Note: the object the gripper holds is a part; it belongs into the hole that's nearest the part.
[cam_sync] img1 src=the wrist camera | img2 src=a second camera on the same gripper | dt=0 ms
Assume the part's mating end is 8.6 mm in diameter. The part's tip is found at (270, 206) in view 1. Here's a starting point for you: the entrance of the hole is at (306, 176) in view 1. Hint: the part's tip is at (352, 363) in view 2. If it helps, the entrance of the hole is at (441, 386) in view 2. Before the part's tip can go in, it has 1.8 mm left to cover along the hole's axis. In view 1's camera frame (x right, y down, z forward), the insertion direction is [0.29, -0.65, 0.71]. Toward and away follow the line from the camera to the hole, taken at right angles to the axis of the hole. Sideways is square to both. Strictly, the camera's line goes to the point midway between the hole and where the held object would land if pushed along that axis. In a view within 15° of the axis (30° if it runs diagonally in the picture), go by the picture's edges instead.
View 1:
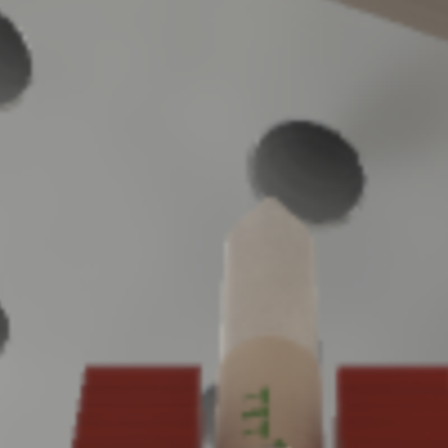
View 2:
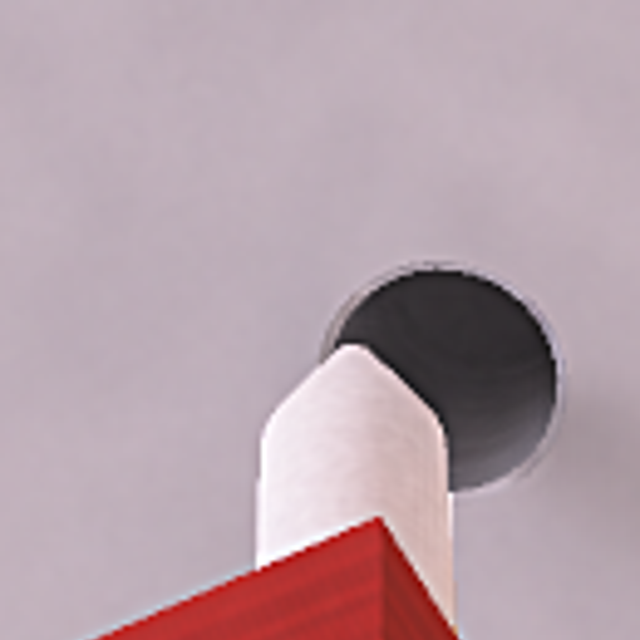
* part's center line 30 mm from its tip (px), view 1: (269, 404)
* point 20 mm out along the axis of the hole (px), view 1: (241, 292)
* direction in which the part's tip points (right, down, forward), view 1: [-0.01, -0.67, 0.74]
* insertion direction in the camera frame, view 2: [0.14, -0.45, 0.88]
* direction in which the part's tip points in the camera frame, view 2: [-0.01, -0.67, 0.74]
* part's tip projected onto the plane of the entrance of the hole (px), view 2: (358, 352)
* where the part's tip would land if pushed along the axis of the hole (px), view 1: (275, 197)

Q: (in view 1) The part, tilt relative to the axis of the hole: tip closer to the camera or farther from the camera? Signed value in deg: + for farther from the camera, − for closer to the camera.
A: 8

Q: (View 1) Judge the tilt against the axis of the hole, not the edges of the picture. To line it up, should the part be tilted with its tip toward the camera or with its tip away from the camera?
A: Tilt it 8° with its tip toward the camera.

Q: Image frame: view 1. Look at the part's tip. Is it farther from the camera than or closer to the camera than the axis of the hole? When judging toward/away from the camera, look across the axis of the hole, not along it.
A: farther

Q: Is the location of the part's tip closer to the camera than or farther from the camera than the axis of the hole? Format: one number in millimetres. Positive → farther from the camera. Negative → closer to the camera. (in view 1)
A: 4.1

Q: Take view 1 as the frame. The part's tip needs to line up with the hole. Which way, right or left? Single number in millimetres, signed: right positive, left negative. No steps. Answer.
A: 1.6

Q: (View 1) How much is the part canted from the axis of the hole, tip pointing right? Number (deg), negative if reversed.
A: -16

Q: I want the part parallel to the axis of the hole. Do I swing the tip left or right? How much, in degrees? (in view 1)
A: right, 16 deg

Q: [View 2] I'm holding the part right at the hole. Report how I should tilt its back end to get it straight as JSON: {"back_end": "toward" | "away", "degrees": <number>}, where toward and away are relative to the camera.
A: {"back_end": "toward", "degrees": 11}

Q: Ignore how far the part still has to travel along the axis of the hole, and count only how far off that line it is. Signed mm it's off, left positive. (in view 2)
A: 4.4 mm

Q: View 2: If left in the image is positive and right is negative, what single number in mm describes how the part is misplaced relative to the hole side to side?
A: +4.4 mm
